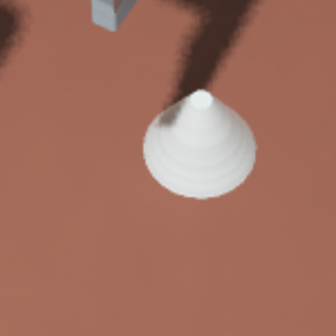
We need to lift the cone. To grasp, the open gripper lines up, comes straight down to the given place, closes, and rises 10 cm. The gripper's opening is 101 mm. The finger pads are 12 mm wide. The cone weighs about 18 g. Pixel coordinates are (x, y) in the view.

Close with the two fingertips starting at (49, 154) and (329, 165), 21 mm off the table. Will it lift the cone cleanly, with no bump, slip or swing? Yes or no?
No
